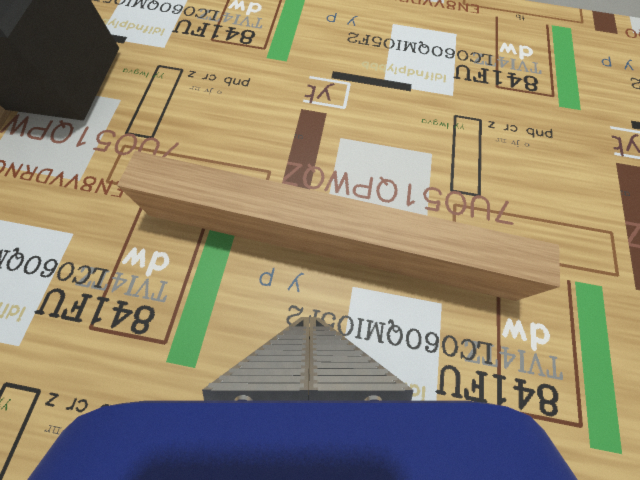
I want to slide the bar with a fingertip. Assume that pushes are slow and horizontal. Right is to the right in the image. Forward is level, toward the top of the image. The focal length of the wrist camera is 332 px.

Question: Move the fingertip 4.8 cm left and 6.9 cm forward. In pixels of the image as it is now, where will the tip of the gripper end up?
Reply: (215, 185)

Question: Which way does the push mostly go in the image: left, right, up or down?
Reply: up

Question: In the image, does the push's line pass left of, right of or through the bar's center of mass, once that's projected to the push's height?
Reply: Left of it

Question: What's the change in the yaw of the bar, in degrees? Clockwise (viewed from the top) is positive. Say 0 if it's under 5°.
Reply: 12
